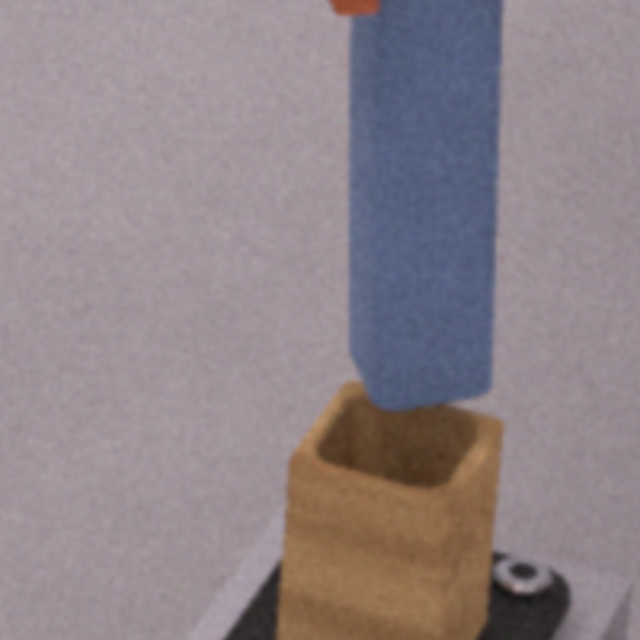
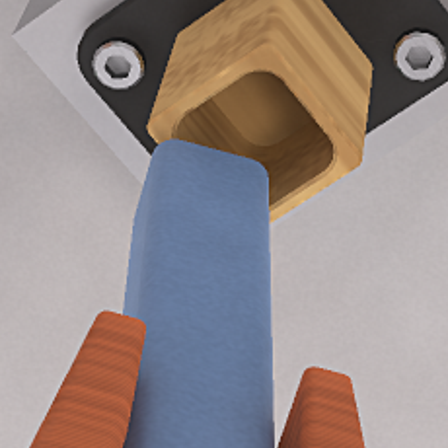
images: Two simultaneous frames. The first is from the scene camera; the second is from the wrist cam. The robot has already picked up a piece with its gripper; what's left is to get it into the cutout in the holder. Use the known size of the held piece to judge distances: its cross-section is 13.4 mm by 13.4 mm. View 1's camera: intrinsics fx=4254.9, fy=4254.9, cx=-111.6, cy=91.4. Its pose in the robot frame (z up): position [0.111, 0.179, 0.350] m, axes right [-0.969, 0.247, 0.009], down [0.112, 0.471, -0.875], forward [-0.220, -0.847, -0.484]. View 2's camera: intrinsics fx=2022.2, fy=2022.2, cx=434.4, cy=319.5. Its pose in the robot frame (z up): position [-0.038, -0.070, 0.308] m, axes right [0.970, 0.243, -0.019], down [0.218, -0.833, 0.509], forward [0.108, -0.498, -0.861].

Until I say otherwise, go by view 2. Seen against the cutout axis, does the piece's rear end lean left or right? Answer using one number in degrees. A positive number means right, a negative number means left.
4.9
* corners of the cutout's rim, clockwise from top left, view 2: (164, 130), (265, 61), (344, 159), (244, 224)
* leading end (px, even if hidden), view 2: (200, 198)
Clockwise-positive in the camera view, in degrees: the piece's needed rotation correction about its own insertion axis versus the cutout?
35.9°
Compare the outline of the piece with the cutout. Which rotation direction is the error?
Counterclockwise
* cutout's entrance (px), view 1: (397, 439)
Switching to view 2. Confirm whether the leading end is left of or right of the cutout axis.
left
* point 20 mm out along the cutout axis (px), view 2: (236, 226)
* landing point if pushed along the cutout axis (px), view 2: (204, 184)
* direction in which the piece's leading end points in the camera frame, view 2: [-0.08, -0.47, 0.88]
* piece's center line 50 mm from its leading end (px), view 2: (189, 422)
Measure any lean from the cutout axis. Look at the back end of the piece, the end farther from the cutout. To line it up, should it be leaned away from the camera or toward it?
Away
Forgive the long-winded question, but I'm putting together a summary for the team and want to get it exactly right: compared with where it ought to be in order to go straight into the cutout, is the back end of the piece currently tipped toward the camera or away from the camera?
Toward
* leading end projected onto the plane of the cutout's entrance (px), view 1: (417, 401)
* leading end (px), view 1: (419, 372)
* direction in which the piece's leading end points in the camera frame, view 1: [0.06, 0.83, 0.56]
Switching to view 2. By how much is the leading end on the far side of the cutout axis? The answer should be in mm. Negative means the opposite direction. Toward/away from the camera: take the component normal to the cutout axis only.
6
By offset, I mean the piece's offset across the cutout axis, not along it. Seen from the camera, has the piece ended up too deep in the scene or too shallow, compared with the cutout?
Too deep
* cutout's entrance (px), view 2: (254, 144)
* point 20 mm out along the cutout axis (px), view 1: (410, 278)
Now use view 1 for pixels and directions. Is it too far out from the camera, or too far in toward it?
Too far out from the camera, 8 mm.
